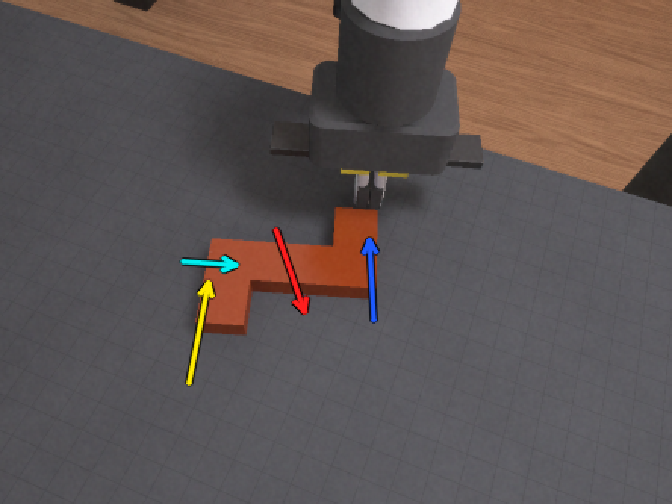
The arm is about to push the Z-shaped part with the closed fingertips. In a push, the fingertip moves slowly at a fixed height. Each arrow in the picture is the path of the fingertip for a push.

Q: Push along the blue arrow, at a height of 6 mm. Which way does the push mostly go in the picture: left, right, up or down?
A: up

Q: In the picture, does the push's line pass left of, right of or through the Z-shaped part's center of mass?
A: Right of it

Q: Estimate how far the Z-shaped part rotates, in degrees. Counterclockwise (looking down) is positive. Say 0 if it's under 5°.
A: 38
